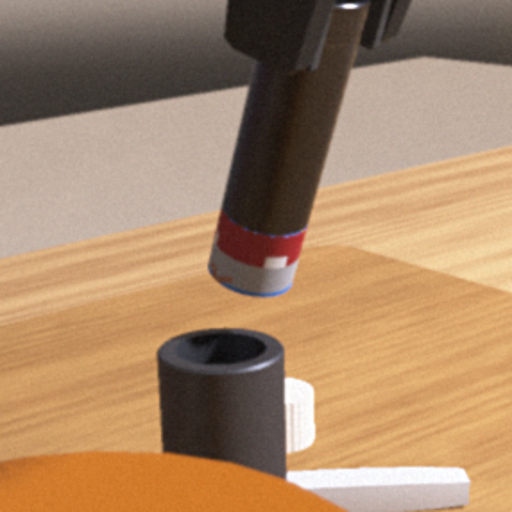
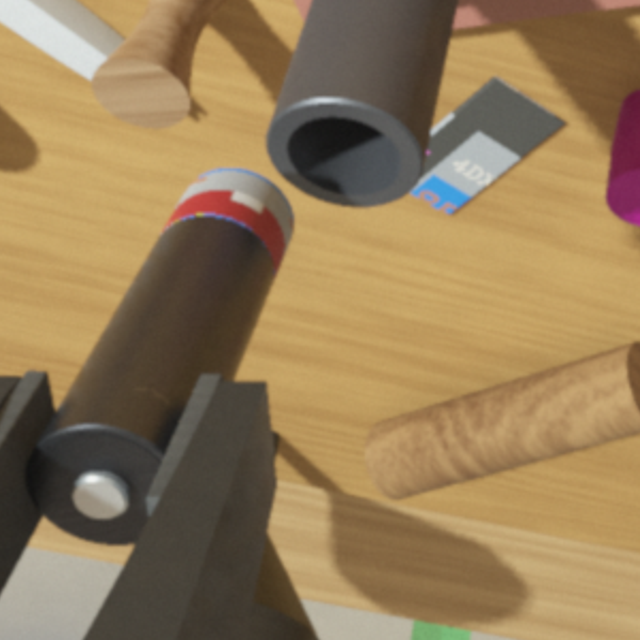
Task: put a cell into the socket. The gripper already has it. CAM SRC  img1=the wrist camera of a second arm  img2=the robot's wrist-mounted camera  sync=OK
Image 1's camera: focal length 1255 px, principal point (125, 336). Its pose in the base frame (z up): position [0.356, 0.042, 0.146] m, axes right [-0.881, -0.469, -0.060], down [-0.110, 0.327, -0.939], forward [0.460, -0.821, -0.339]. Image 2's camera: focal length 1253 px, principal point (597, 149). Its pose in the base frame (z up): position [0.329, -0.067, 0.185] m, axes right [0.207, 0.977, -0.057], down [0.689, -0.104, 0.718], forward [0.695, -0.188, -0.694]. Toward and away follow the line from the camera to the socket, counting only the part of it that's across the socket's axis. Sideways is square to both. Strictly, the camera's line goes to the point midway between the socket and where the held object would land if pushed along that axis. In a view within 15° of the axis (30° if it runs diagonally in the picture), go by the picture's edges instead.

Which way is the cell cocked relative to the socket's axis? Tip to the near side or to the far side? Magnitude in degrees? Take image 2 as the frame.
Far side, 19.5 degrees
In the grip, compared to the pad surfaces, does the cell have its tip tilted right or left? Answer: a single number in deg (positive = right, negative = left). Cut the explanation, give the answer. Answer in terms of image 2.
0.0
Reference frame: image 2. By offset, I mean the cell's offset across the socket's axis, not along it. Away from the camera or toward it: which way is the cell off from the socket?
away
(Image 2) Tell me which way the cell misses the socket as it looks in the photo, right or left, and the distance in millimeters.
Left, 10.5 millimeters
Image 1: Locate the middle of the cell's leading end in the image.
(249, 274)
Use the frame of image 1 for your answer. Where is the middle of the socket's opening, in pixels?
(220, 348)
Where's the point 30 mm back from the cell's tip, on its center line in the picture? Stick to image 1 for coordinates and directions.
(290, 111)
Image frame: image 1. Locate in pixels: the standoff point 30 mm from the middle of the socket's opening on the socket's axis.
(213, 165)
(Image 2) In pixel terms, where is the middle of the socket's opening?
(344, 157)
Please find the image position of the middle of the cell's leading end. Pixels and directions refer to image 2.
(238, 216)
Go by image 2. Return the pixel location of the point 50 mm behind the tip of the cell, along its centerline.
(103, 490)
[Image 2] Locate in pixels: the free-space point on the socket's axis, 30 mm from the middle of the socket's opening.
(292, 349)
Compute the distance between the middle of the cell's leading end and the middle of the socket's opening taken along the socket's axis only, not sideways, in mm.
8.7 mm
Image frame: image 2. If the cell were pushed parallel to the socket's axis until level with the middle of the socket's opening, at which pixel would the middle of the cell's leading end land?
(255, 166)
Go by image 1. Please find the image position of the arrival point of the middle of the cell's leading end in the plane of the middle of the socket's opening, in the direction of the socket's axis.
(250, 324)
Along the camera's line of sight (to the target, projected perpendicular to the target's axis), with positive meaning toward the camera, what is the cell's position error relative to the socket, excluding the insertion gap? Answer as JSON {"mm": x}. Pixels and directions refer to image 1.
{"mm": -11.3}
